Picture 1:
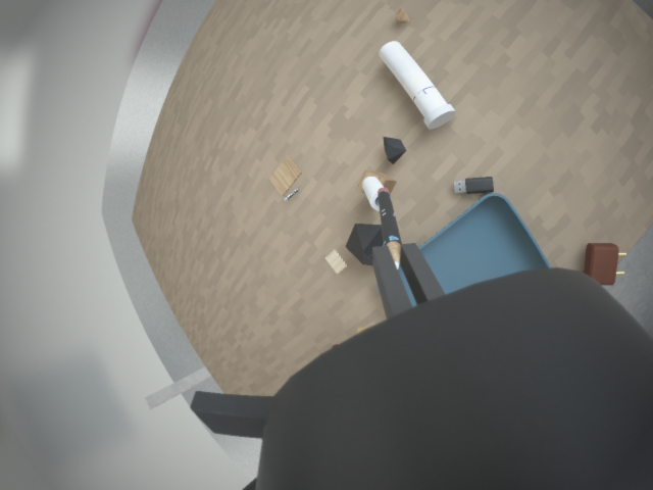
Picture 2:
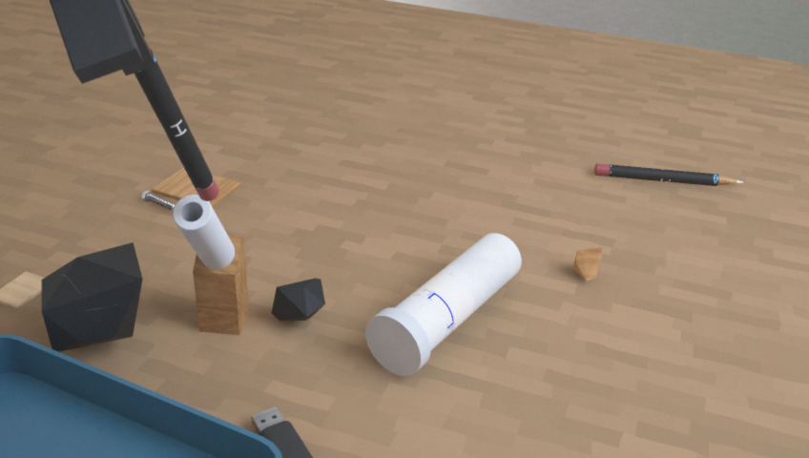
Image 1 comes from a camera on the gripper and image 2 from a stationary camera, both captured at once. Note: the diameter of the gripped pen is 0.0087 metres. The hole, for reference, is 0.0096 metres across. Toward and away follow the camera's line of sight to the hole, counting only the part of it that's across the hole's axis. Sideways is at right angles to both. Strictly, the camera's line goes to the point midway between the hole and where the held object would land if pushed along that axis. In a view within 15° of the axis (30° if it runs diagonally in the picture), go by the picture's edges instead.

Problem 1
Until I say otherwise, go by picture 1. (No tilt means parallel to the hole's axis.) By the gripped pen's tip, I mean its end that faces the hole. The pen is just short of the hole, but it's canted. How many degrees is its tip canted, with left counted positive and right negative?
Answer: -7°

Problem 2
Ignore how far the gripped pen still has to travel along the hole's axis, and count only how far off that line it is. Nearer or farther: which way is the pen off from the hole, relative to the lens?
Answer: Nearer

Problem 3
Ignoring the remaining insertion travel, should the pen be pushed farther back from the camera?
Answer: Yes.

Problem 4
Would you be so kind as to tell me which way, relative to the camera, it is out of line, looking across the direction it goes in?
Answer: Toward the camera
